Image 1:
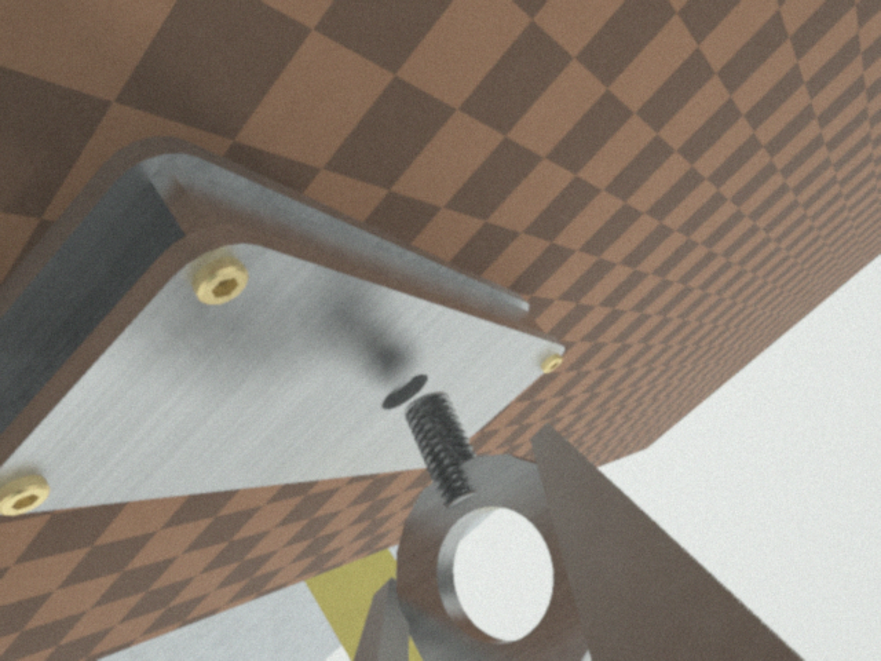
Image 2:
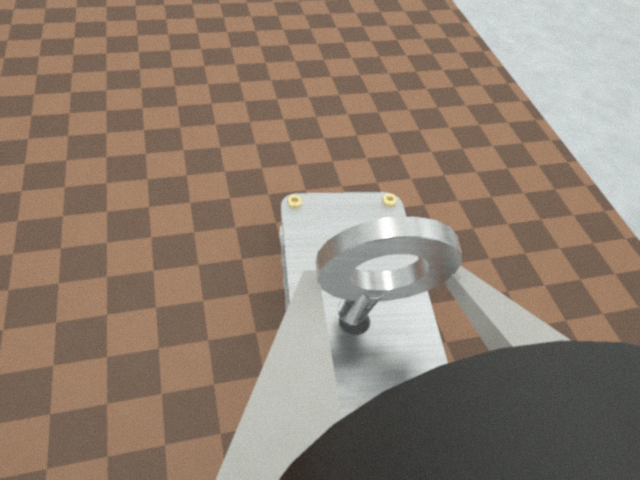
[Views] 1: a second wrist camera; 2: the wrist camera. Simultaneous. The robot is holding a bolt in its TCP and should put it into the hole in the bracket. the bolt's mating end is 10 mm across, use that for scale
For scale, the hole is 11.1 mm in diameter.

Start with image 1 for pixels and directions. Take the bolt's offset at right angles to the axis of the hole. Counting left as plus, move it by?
2.0 mm
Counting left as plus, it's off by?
-2.0 mm
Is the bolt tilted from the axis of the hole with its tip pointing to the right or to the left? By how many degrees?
Right, 11°
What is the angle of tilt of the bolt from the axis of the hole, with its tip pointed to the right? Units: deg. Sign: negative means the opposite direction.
11
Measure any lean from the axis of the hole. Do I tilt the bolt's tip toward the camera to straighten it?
Yes.
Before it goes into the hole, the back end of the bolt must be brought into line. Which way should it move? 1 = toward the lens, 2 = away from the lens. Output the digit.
2
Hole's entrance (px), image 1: (405, 392)
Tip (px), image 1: (426, 404)
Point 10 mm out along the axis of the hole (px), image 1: (433, 431)
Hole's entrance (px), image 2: (354, 320)
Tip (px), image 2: (350, 311)
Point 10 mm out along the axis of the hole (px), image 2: (358, 305)
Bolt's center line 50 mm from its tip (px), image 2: (407, 238)
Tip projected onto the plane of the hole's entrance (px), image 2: (349, 319)
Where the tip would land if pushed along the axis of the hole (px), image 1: (413, 386)
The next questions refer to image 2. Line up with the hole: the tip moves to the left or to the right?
Right
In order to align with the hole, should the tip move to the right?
Yes
